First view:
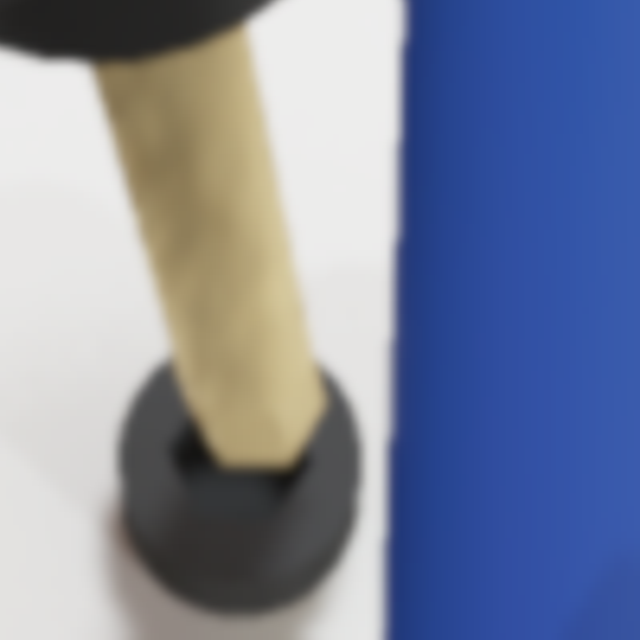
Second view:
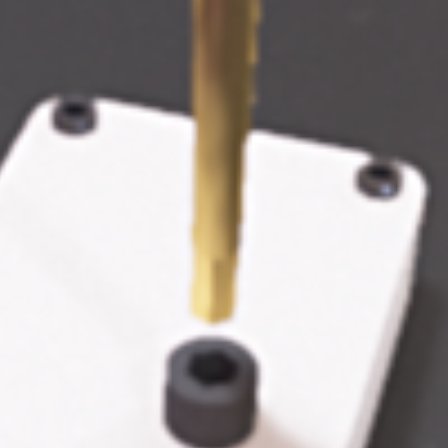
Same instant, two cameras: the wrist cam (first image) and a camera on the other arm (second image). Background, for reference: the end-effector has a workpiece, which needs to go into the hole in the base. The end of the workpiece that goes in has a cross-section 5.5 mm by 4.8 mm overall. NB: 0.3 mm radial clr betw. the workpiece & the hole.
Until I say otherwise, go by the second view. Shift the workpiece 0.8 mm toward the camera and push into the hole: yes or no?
No. Swing the workpiece's upper end 2.8° away from the camera, pivoting on its tip. Turn it 4.4° clockwise, as seen from its upper end. Then make that move, and push it straight in.
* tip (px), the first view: [257, 406]
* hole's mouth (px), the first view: [239, 455]
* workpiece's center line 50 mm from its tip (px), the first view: [170, 54]
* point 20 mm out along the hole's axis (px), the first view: [234, 341]
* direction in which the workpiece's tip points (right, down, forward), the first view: [0.02, 0.46, 0.89]
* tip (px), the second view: [213, 311]
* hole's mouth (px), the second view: [212, 368]
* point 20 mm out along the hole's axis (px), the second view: [221, 223]
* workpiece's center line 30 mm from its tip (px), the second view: [223, 84]
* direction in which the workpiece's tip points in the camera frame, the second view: [-0.06, 0.71, 0.70]
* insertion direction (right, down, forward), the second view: [-0.07, 0.74, 0.67]
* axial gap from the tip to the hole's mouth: 7.3 mm
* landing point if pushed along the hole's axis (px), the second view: [210, 362]
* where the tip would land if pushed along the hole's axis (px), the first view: [259, 446]
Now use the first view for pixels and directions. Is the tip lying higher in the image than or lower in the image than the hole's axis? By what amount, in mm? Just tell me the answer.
higher, 0.4 mm
